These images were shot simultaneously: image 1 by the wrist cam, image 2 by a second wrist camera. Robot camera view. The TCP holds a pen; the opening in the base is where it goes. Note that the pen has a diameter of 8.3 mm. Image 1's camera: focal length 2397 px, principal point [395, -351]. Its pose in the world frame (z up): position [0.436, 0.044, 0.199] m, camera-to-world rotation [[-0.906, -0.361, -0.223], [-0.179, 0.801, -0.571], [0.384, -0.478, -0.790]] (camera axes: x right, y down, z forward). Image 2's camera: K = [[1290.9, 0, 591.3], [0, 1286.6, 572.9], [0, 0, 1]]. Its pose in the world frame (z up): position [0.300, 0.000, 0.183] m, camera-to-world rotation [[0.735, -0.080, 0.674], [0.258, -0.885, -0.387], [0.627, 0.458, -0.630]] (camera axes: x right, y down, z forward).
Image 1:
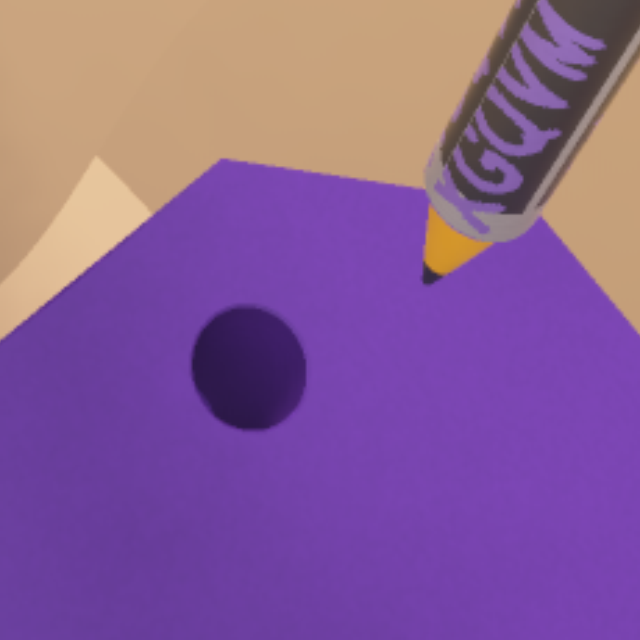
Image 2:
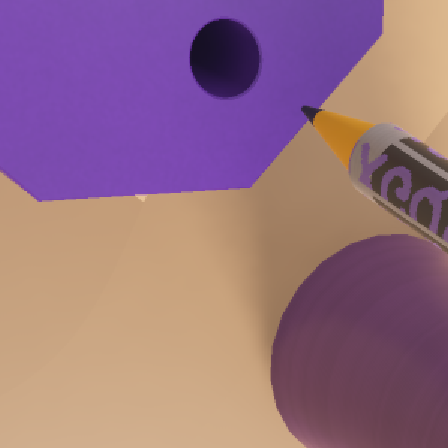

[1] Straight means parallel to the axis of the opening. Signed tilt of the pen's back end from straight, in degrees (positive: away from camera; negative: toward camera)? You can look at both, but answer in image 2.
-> +11°
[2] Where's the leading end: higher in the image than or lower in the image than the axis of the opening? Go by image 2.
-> Lower
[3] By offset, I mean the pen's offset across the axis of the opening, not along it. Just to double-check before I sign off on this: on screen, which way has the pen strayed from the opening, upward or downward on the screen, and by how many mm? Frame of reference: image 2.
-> Downward, 1.4 mm
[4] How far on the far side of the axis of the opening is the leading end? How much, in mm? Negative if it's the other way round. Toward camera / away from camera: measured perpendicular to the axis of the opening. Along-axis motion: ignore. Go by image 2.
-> -3.3
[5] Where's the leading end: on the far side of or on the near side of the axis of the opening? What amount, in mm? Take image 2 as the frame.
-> Near side, 3.3 mm
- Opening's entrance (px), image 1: [251, 367]
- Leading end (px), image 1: [427, 280]
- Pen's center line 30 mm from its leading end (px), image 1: [557, 61]
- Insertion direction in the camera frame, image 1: [-0.38, 0.48, 0.79]
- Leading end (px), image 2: [304, 108]
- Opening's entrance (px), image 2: [226, 59]
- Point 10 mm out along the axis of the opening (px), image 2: [262, 75]
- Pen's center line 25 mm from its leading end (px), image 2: [442, 202]
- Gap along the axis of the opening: 27.3 mm
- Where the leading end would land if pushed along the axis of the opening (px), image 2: [200, 59]
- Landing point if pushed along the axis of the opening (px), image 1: [292, 372]
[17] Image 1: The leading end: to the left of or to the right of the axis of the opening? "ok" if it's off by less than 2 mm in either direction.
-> Right
